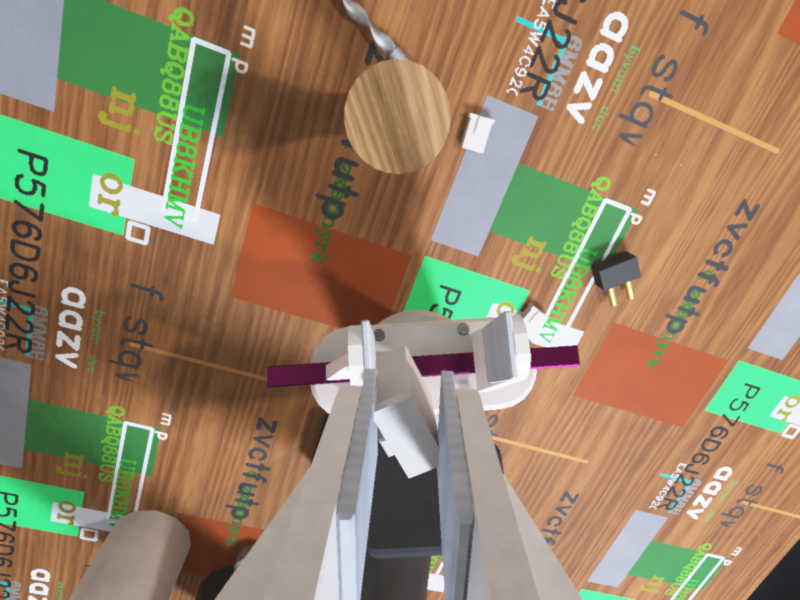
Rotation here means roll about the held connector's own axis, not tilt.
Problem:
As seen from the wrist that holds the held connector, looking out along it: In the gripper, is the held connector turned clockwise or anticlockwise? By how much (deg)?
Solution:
Anticlockwise, 26 degrees
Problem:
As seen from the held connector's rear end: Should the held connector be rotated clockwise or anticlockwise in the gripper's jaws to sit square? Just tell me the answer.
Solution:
Clockwise
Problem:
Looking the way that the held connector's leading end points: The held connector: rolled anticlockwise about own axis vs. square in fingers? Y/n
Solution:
Yes
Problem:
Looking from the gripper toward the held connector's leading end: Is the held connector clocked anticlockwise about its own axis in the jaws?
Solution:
Yes
